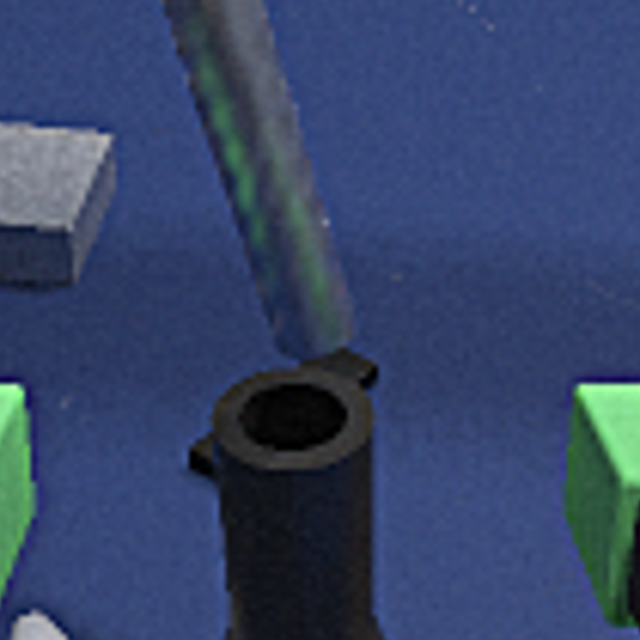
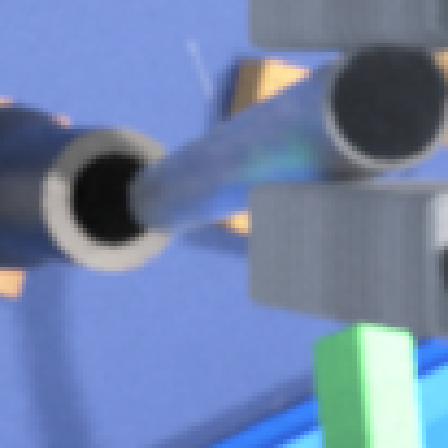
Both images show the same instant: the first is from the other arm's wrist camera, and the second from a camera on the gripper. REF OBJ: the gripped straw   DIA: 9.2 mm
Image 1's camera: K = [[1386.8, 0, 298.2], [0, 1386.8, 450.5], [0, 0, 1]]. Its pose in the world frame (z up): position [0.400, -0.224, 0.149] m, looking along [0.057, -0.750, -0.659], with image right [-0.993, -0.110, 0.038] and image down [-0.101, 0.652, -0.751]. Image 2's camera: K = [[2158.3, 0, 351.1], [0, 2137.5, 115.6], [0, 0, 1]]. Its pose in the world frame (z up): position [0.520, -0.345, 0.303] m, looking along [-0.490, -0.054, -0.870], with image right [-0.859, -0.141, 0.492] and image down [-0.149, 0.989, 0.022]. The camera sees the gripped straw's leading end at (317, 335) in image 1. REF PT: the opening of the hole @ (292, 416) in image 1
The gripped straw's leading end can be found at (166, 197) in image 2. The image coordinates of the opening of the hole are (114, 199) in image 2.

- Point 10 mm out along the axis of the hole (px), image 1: (289, 344)
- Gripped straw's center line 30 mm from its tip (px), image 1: (235, 77)
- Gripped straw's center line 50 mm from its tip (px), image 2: (226, 172)
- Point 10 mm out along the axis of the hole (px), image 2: (141, 202)
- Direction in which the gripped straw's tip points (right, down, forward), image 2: [-0.20, 0.09, 0.97]
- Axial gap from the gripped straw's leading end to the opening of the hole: 10.6 mm
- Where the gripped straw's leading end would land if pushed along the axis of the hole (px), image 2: (137, 194)
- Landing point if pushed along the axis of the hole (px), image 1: (319, 411)
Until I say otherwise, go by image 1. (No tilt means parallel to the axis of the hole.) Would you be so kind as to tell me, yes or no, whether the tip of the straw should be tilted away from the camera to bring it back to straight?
Yes
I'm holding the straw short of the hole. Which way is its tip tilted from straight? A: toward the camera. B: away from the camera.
A
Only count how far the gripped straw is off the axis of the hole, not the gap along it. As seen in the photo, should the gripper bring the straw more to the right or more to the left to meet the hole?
It should bring it more to the left.
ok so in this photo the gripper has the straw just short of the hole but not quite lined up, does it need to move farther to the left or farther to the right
farther to the left
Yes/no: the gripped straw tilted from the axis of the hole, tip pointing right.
Yes
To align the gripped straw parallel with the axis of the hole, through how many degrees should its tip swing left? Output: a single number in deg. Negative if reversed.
13.6
